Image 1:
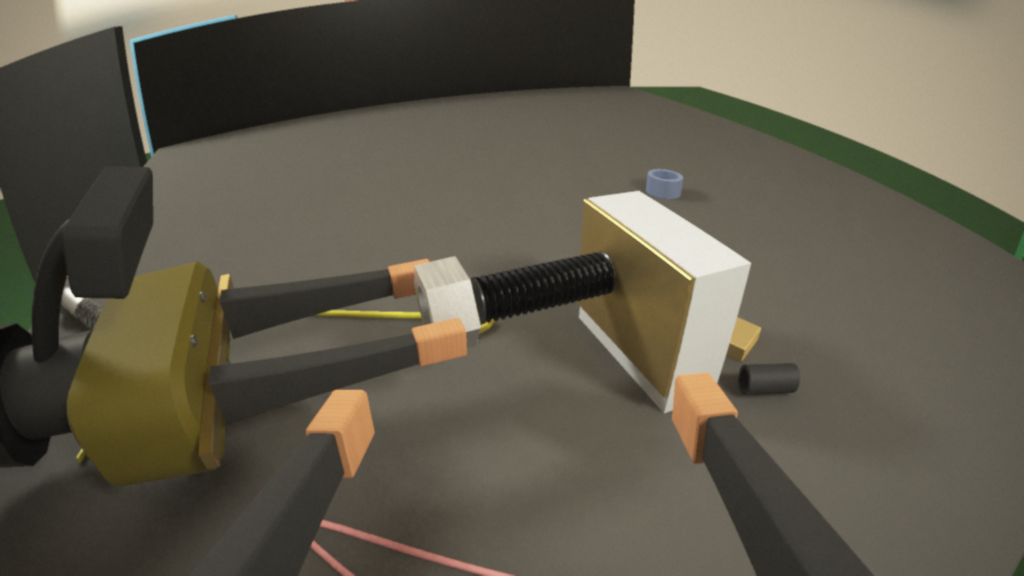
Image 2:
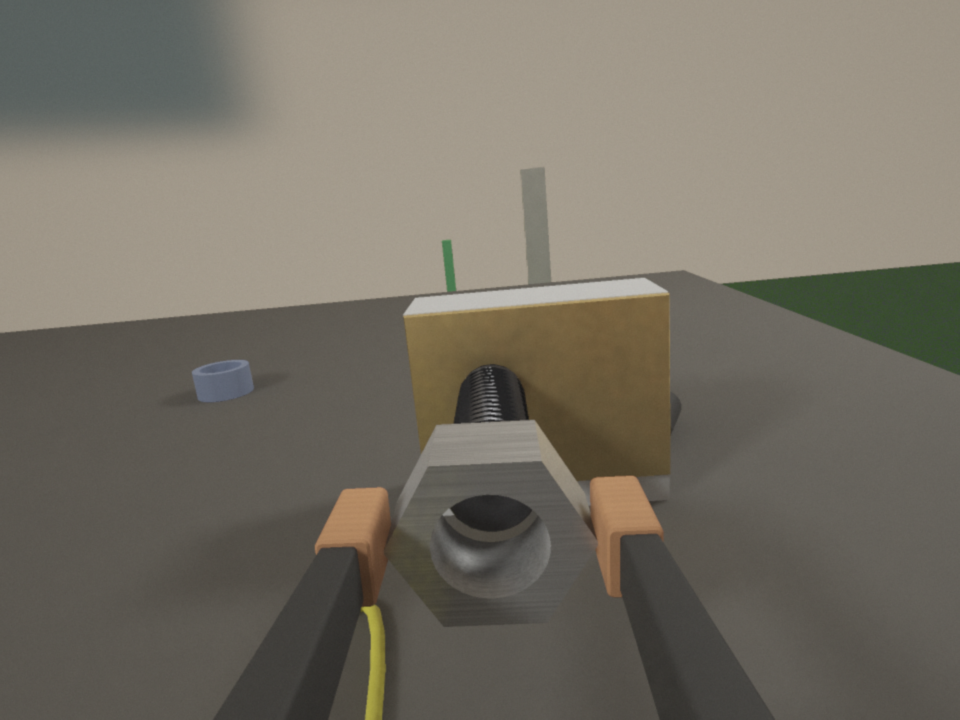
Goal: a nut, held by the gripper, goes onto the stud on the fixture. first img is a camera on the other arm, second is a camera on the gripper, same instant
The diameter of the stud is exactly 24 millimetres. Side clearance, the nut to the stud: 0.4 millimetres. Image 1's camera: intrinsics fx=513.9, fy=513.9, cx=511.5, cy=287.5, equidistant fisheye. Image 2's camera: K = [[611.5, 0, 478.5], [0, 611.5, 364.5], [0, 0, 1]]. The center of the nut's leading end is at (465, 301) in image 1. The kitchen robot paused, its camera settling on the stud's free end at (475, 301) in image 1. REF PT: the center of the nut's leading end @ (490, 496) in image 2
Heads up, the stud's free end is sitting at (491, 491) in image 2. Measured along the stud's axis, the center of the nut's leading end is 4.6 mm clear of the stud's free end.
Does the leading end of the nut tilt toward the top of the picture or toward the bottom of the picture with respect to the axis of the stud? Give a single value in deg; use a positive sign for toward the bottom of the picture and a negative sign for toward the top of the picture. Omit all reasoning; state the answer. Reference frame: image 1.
-2
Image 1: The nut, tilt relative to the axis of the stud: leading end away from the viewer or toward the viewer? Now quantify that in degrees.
Toward, 1°
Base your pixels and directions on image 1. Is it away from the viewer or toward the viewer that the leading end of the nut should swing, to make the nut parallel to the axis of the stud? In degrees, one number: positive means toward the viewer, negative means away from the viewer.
-1
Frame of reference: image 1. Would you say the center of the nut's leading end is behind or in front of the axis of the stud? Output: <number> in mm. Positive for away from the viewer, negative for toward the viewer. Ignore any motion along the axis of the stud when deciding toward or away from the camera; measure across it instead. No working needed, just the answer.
0
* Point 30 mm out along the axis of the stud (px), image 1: (414, 314)
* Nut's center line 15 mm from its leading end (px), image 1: (435, 308)
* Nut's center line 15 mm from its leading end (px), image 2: (490, 533)
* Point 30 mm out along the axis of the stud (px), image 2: (491, 563)
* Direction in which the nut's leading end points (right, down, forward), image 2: [0.02, -0.31, 0.95]
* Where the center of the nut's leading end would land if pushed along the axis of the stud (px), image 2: (490, 487)
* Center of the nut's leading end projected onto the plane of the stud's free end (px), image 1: (474, 299)
